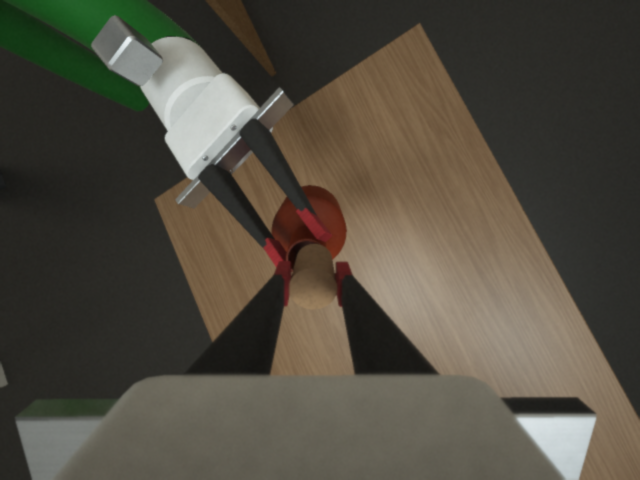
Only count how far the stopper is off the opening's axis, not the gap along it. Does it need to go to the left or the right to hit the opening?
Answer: left

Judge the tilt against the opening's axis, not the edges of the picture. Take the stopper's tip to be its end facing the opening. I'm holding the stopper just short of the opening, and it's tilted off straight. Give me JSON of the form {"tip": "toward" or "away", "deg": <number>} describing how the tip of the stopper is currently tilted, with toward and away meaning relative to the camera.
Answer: {"tip": "toward", "deg": 5}
